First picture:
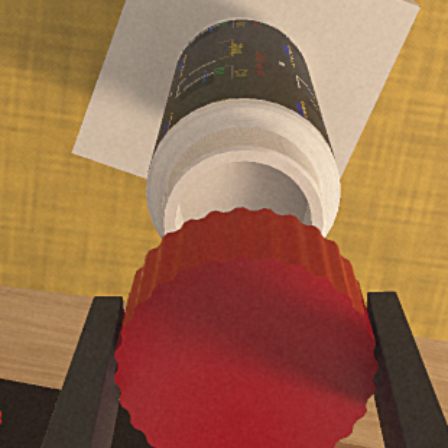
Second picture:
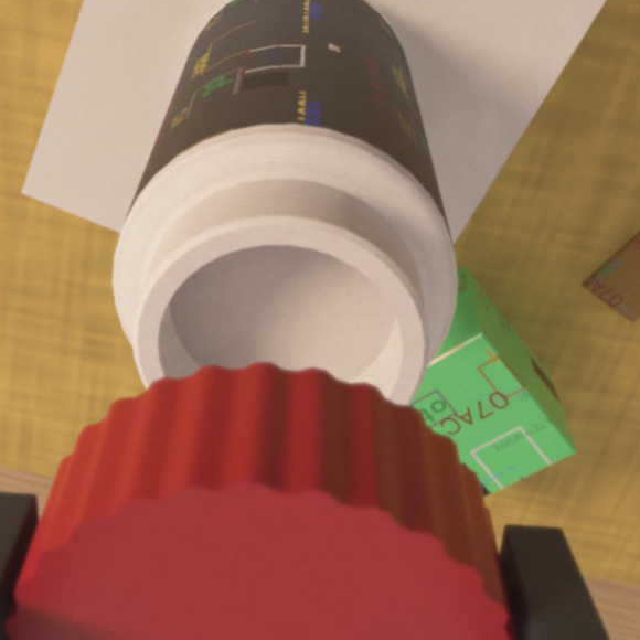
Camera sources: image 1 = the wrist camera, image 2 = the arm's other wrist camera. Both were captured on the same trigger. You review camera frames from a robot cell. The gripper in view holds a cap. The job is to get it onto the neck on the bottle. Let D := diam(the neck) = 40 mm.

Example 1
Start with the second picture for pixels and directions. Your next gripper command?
It's lined up and straight, so slide it straight on.
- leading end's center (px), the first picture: (245, 312)
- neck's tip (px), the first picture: (243, 223)
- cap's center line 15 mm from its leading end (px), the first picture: (246, 366)
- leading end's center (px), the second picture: (265, 542)
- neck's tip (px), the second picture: (278, 352)
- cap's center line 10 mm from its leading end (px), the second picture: (260, 619)
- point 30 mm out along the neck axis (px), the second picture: (268, 510)
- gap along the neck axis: 34.4 mm
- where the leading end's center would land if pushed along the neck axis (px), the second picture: (278, 355)
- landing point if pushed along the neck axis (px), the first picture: (244, 222)
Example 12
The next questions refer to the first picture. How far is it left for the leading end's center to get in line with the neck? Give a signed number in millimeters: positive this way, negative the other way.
0.0
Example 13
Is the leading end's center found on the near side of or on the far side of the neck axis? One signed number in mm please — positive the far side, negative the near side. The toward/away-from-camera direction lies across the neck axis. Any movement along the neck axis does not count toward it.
-0.4
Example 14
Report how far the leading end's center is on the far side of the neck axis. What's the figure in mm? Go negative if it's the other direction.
-0.4
